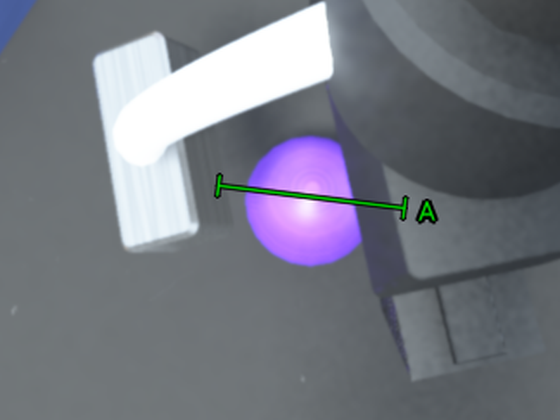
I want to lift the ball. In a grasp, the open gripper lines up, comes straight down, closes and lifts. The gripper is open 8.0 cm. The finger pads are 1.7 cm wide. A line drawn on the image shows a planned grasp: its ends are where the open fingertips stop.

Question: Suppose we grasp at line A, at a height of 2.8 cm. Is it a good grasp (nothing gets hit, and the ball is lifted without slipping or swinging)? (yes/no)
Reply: yes
